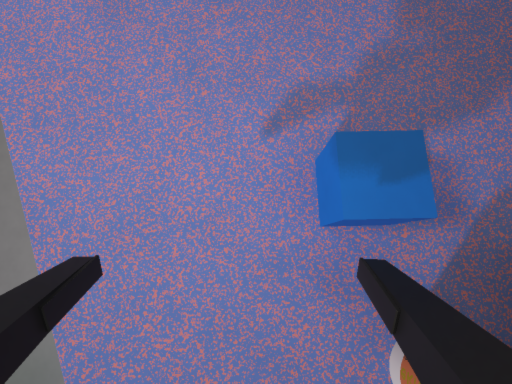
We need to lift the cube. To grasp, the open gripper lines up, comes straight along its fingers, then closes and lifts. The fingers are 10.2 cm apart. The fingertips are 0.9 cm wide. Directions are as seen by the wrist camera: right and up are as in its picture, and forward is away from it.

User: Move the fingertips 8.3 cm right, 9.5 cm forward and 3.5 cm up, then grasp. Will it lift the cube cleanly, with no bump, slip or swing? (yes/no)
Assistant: yes

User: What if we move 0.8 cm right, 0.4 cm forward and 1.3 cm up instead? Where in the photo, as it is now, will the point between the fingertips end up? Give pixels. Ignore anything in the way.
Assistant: (250, 230)

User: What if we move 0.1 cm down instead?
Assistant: (229, 268)
